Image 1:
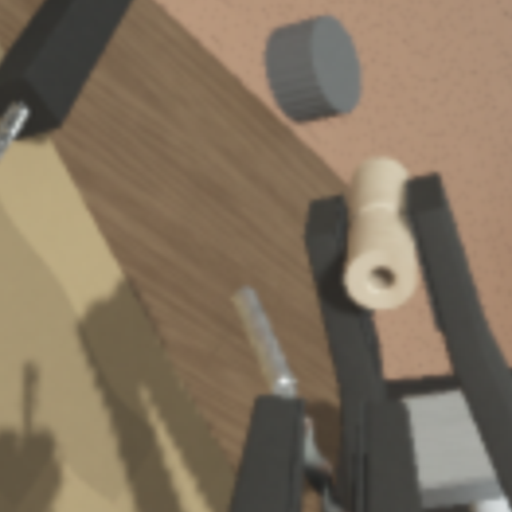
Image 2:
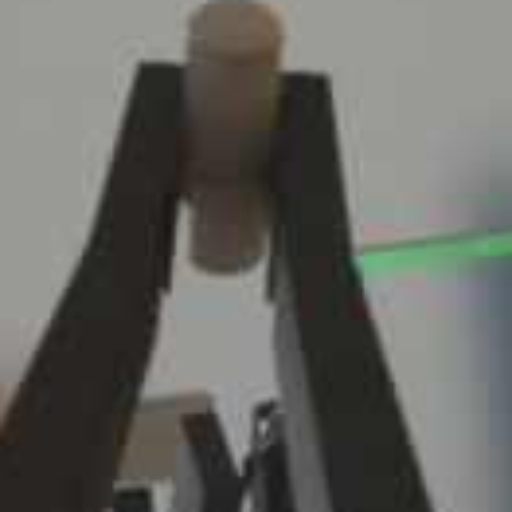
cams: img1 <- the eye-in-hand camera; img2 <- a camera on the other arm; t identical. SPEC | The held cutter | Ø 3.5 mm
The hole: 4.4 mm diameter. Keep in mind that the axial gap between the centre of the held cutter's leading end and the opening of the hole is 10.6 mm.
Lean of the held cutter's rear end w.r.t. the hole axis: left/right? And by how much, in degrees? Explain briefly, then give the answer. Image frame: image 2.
Leading end at [355, 271]
30 mm back along its center line: [278, 416]
If it were straight, that would be at [333, 409]
The difference has a component of 54.6 px left
At about 6.3 px/mm, that's 54.6 / 6.3 = 8.7 mm
Its rear end leans asin(8.7 / 30) = 17° that way, so its leading end points right
Answer: left, 17°
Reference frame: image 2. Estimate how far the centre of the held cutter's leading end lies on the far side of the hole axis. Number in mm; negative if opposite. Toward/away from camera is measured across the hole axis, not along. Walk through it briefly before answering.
Image 2: leading end at [355, 271], hole at [222, 247]
Image 1: leading end at [244, 296], hole at [381, 280]
Let g be the gap along the axis, d the offset away from image 2's camera, and s the offset to the right in image 2
s ≈ 18.4 mm
In image 2 it looks 2.4 mm out along the axis: 0.76 g - 0.65 d + 0.05 s = 2.4
In image 1 it looks 2.1 mm out along the axis: 0.53 g - 0.81 d + 0.26 s = 2.1
Solving: g = 10.9 mm, d = 10.4 mm
Answer: +10.4
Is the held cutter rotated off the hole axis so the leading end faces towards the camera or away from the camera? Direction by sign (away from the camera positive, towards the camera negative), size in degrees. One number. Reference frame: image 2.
+8
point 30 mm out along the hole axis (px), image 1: [382, 395]
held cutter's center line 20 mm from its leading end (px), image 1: [277, 375]
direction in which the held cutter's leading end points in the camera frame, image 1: [-0.29, -0.61, 0.74]
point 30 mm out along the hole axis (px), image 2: [214, 400]
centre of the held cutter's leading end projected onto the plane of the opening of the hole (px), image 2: [363, 213]
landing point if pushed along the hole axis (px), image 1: [250, 260]
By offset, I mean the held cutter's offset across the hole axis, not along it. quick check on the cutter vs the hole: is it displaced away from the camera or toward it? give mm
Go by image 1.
toward the camera, 1.9 mm
